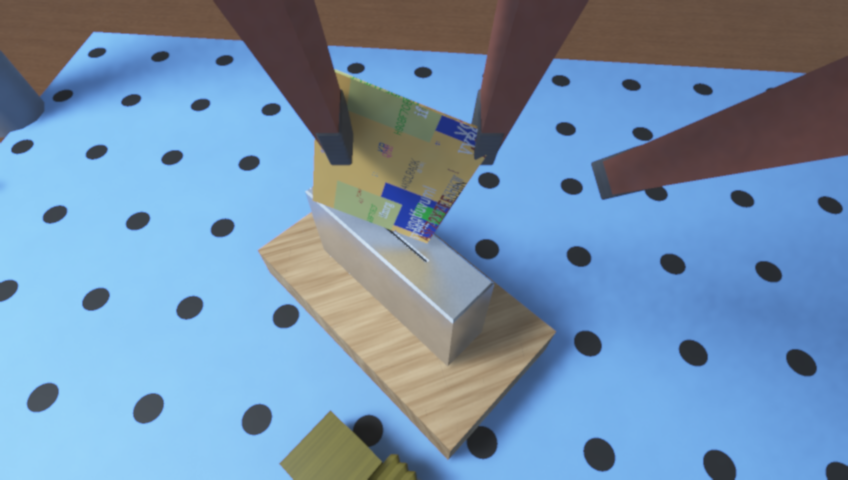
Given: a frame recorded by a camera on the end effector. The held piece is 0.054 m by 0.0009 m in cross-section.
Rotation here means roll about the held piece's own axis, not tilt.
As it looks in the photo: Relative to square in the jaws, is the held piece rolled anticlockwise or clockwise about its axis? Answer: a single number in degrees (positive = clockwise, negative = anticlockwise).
+17
